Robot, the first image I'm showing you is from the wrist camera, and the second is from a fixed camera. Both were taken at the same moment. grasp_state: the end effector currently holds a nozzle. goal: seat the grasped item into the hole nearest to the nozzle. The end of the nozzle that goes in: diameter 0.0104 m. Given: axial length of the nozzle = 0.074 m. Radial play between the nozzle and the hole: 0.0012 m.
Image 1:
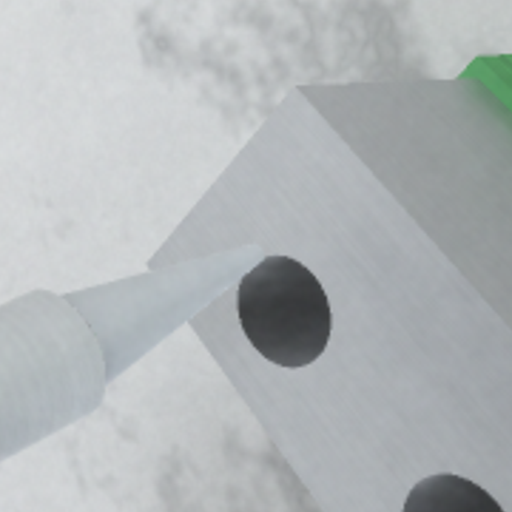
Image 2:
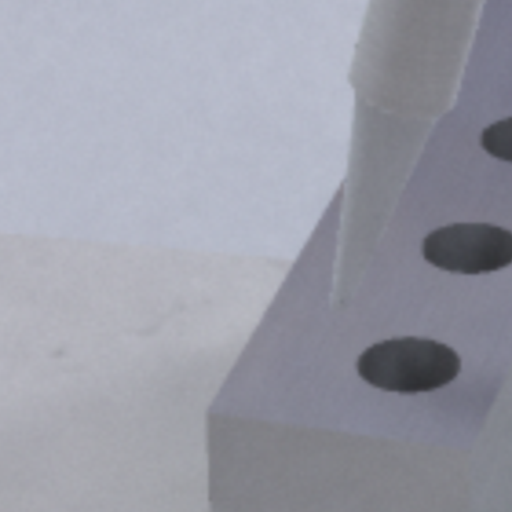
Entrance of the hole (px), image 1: [282, 311]
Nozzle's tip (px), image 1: [257, 252]
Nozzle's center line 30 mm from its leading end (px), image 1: [61, 350]
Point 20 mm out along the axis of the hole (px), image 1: [171, 332]
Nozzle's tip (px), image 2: [338, 308]
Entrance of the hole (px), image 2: [408, 364]
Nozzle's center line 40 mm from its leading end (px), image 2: [421, 16]
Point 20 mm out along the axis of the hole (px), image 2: [406, 222]
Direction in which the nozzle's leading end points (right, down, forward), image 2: [-0.26, 0.85, 0.46]
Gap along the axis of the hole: 9 mm
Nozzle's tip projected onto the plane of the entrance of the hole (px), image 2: [340, 370]
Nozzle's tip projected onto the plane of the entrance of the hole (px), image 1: [303, 245]
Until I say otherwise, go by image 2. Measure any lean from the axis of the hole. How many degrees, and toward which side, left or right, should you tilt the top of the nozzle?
15 degrees, left
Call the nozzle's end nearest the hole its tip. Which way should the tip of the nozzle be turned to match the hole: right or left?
Right
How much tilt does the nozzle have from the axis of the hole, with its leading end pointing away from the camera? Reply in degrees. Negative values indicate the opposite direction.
-2
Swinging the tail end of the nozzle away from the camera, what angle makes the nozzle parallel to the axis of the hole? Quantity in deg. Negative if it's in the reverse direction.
-2
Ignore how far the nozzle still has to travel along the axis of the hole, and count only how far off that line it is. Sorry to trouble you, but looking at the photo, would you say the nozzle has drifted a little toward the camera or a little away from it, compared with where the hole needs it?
toward
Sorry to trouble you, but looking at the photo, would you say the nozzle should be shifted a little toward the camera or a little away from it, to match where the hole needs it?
away
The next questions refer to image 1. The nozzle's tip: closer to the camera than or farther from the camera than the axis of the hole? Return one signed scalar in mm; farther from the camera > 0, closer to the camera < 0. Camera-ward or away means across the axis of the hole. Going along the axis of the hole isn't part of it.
-5
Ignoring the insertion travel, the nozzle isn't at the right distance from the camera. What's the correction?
Move it farther from the camera.
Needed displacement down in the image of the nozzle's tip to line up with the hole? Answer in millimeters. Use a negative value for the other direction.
7
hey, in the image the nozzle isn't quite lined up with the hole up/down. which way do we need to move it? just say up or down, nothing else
down
